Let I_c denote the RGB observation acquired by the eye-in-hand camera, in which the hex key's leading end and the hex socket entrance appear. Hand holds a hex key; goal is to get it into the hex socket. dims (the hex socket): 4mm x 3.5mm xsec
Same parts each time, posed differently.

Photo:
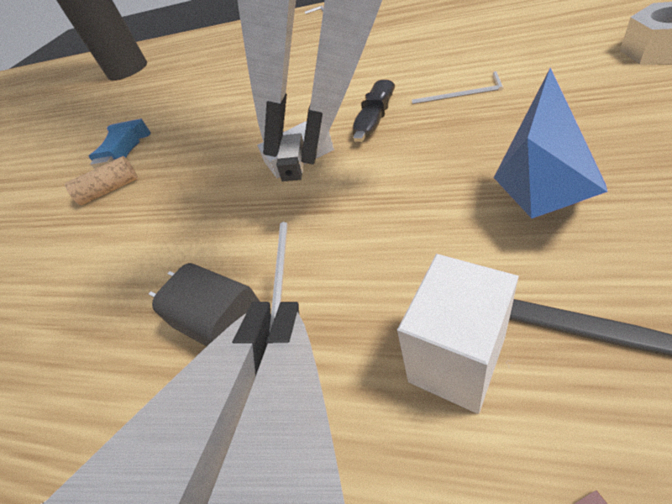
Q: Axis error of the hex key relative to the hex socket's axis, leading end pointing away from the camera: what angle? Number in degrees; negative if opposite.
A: 1
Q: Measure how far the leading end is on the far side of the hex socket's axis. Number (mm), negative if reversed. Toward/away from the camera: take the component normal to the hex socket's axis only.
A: 3.7
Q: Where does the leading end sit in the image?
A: (283, 224)
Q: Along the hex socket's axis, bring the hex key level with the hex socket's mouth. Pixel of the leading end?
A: (291, 179)

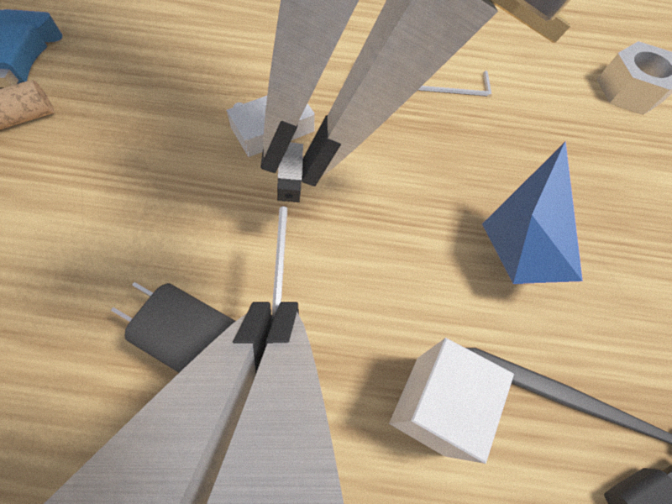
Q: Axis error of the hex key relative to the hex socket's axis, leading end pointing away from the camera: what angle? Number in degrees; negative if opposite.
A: 2
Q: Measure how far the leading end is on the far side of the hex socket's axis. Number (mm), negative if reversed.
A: -3.4
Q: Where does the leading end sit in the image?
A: (283, 208)
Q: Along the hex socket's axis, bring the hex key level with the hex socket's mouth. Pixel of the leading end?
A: (284, 191)

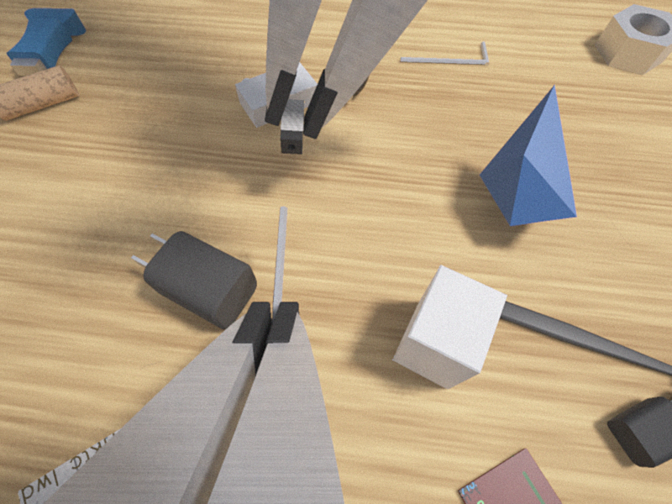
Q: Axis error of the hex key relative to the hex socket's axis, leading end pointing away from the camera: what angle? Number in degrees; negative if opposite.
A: 0
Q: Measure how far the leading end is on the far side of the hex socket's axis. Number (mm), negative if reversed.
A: -3.5
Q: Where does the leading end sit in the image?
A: (283, 207)
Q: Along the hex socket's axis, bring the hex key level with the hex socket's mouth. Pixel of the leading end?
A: (288, 141)

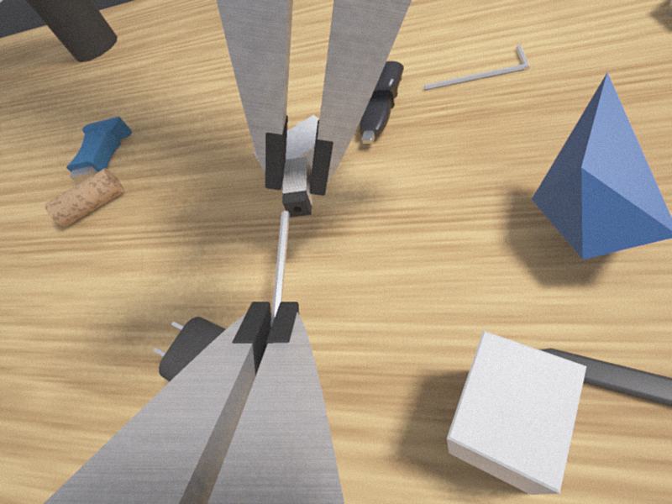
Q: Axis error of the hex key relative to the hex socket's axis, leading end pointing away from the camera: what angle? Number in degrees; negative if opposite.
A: -2
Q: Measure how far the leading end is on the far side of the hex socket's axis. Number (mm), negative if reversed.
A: 2.5
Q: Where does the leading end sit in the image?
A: (285, 212)
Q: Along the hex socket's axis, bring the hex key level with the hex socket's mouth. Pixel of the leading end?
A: (285, 212)
